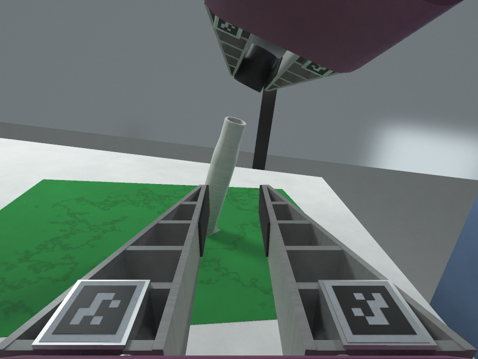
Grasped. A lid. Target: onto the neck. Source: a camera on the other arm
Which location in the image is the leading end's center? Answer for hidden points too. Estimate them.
[247, 85]

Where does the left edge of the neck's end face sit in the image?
[225, 117]

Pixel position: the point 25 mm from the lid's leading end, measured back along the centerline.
[261, 57]

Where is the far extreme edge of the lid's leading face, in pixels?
[246, 85]

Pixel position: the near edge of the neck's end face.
[234, 123]

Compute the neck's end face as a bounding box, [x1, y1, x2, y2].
[225, 116, 245, 124]

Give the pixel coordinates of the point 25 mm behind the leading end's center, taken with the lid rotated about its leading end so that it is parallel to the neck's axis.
[256, 54]

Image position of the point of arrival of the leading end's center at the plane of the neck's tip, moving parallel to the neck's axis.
[236, 120]

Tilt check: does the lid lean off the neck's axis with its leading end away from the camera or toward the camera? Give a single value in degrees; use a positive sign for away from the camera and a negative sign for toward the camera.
-10

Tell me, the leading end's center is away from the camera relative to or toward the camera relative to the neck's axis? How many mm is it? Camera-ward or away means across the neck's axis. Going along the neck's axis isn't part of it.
Unclear from this view: probably between 5 mm toward and 9 mm away. I'd look again from closer, or from another side.

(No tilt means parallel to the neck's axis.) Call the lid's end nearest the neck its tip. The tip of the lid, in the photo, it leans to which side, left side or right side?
left

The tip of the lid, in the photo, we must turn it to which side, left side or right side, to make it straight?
right

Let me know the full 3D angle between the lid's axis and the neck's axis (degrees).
14°
